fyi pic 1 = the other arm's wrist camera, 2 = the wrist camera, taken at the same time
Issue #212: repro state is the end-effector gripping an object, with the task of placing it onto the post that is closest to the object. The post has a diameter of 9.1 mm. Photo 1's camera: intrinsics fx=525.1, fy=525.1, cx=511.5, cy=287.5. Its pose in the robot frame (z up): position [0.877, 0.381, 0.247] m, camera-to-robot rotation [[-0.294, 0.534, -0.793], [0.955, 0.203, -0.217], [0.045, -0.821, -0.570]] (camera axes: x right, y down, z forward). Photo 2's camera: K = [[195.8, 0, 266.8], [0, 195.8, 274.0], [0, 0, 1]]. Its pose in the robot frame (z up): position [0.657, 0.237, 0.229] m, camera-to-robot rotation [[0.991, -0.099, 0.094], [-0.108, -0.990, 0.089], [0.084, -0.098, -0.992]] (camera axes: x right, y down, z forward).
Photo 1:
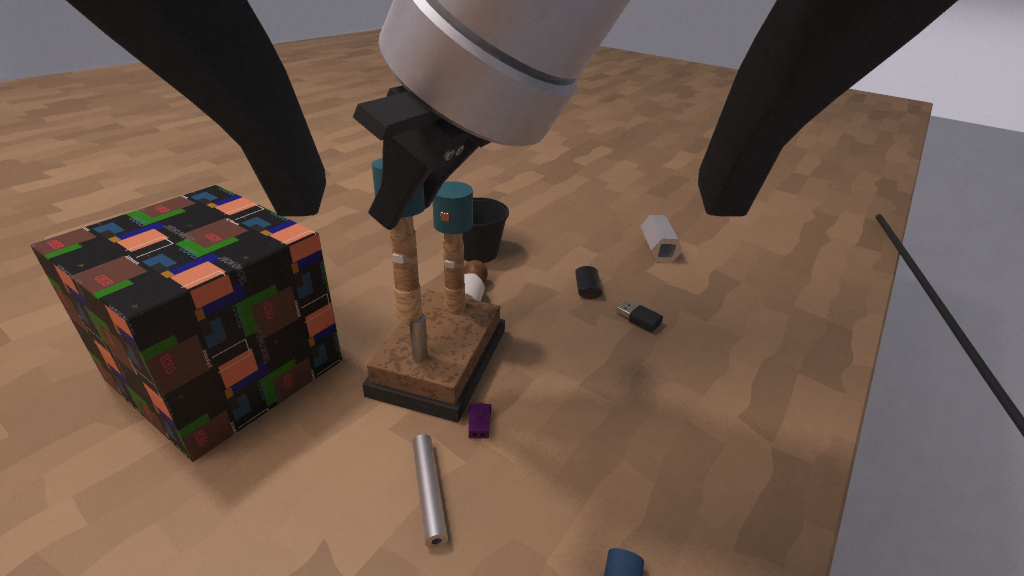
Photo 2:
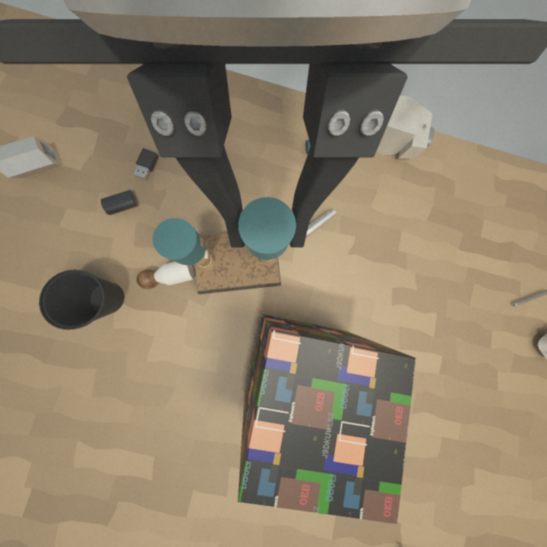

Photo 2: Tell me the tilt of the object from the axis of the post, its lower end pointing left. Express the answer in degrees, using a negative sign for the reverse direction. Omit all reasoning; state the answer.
-5
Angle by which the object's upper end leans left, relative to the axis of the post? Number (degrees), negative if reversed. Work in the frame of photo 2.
5
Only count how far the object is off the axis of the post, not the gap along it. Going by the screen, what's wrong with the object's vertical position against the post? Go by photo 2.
It's low
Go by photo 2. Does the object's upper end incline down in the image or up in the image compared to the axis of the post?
down
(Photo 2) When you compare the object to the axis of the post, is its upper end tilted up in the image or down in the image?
down
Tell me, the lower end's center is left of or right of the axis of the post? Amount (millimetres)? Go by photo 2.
2.3 mm right
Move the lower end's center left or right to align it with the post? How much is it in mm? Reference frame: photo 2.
2.3 mm left
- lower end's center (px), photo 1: (409, 315)
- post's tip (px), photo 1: (417, 315)
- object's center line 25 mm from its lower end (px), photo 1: (406, 274)
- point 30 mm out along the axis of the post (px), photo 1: (413, 269)
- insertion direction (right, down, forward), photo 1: [-0.04, 0.82, 0.57]
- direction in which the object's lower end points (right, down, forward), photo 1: [-0.03, 0.87, 0.48]
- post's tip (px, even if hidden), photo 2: (264, 250)
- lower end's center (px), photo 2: (267, 254)
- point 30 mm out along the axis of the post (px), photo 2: (267, 241)
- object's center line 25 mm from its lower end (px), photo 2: (267, 249)
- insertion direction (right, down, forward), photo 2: [-0.08, 0.10, 0.99]
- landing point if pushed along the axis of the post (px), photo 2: (267, 254)
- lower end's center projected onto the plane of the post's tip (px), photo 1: (409, 316)
